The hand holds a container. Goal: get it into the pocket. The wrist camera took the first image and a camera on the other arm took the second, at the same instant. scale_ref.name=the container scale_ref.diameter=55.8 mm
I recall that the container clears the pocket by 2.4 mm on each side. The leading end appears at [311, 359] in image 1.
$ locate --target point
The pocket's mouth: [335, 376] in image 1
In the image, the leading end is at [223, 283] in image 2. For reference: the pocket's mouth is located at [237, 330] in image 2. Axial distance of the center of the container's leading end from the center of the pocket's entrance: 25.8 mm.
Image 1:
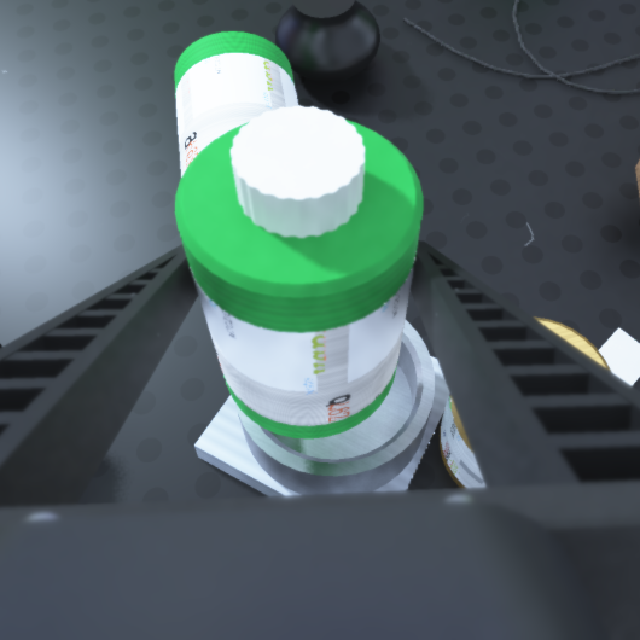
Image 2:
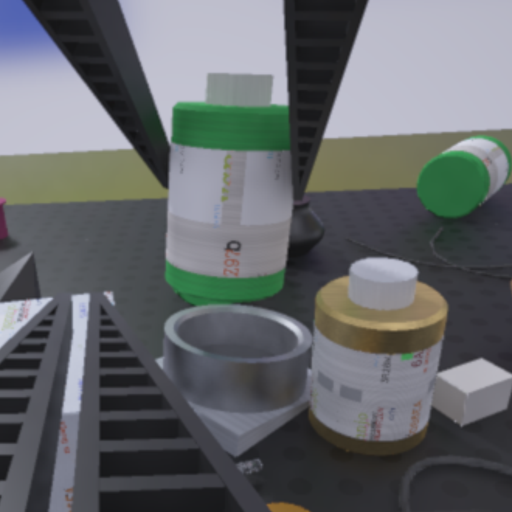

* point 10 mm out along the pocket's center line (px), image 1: [335, 363]
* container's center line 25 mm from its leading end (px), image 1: [309, 319]
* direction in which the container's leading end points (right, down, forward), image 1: [-0.06, 0.58, 0.81]
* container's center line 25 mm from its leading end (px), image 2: [227, 232]
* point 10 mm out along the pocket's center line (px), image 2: [239, 311]
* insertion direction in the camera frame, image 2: [-0.03, 0.92, 0.39]
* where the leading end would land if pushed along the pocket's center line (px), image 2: [219, 332]
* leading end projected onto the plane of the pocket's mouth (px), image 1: [313, 393]
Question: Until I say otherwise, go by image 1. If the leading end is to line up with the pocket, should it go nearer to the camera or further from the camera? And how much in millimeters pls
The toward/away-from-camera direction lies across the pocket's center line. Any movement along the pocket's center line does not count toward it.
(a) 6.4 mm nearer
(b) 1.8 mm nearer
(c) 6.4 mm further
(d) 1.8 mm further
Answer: c
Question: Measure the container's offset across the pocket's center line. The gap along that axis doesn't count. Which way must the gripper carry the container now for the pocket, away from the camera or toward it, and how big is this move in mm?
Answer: Away from the camera, 6.4 mm.
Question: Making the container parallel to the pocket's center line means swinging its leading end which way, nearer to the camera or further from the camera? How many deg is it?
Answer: 0°
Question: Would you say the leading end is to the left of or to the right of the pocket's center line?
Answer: left
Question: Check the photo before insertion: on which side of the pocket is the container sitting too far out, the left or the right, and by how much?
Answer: The left, 8.0 mm
